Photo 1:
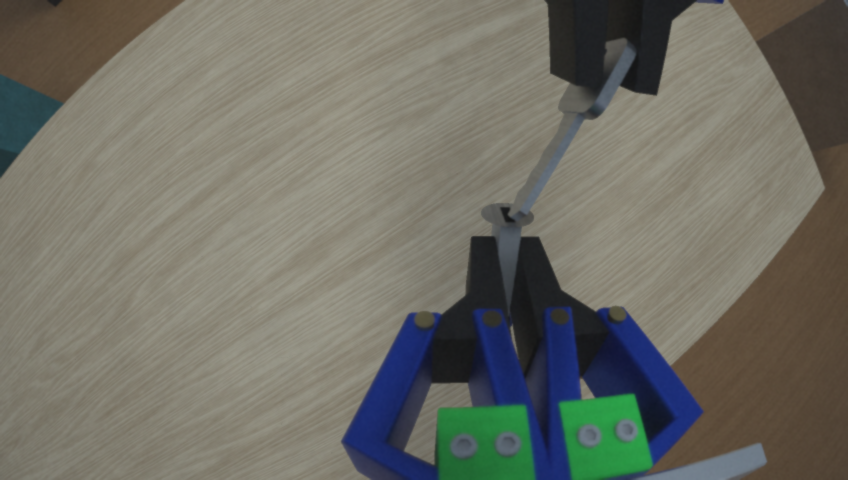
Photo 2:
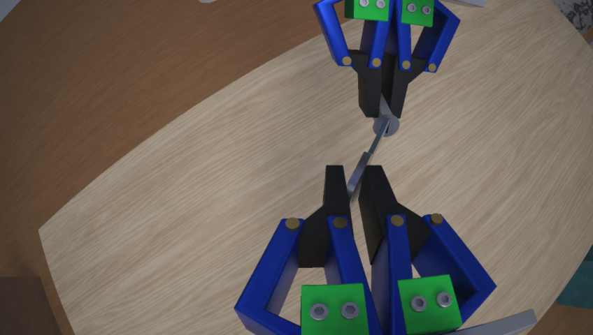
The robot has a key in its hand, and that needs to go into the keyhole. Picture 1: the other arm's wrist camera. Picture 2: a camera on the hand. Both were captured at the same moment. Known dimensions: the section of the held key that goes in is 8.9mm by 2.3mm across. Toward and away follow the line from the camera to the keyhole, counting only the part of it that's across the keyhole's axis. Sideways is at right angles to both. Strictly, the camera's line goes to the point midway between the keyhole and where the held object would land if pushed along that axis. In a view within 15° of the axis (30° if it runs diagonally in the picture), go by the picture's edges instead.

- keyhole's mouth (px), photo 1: (507, 214)
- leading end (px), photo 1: (512, 217)
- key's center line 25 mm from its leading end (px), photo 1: (561, 137)
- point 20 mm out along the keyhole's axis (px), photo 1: (514, 145)
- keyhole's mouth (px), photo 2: (386, 125)
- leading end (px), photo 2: (387, 120)
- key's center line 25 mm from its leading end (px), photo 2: (371, 153)
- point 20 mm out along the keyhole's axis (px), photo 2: (396, 149)
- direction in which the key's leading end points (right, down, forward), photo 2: [0.49, -0.72, 0.49]
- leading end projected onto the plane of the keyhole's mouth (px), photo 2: (386, 119)
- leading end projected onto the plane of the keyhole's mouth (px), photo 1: (512, 221)
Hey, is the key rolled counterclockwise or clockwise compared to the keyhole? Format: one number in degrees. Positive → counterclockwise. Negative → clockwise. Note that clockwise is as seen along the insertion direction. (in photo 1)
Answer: 0
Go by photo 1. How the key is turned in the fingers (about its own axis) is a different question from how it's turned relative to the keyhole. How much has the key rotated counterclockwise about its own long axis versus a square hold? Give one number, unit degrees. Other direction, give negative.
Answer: 3
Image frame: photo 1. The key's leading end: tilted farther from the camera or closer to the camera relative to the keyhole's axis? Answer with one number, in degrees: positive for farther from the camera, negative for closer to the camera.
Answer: -20
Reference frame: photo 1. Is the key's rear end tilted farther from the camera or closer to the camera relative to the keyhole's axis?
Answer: farther
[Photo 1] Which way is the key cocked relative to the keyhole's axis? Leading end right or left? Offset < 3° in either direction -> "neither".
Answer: left
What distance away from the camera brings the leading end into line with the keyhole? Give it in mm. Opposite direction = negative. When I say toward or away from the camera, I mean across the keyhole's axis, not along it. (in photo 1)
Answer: 4
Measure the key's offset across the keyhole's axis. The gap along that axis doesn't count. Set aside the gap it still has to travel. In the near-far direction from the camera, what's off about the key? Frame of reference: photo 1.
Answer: It's too near the camera.
